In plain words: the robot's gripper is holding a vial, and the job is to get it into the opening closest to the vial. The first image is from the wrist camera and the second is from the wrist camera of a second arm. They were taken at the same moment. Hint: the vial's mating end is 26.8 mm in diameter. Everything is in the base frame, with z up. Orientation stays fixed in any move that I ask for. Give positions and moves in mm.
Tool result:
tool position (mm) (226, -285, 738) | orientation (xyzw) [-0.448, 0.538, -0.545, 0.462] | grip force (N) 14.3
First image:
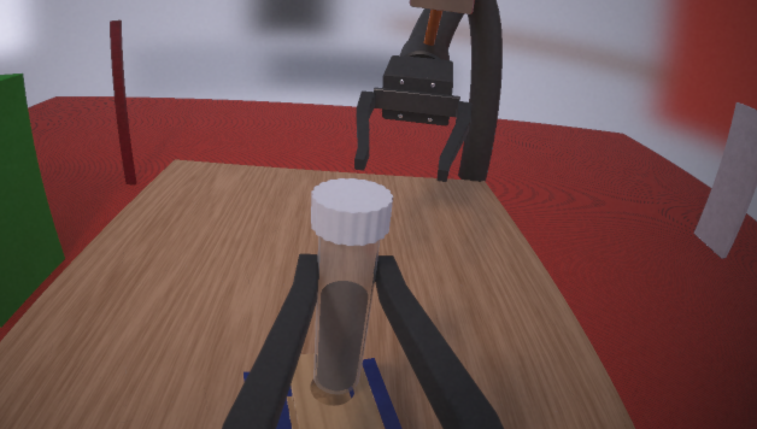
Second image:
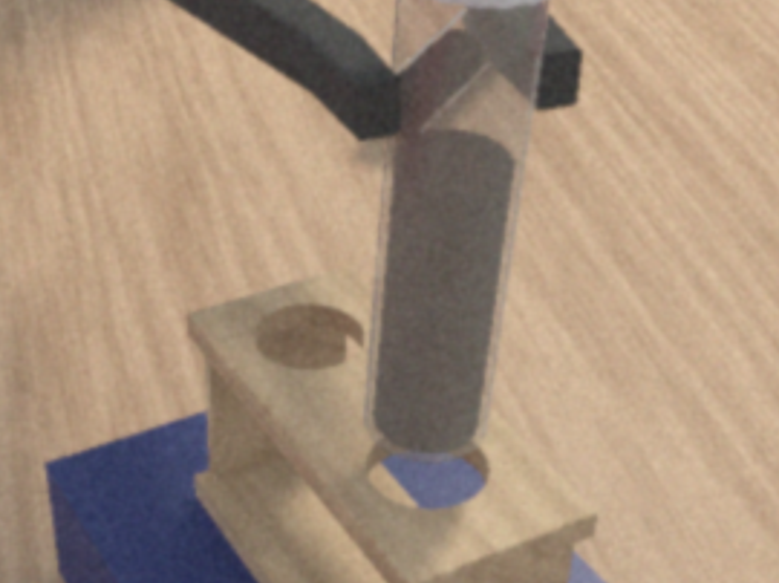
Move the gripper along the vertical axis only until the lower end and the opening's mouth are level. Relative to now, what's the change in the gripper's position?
(0, 0, -12)
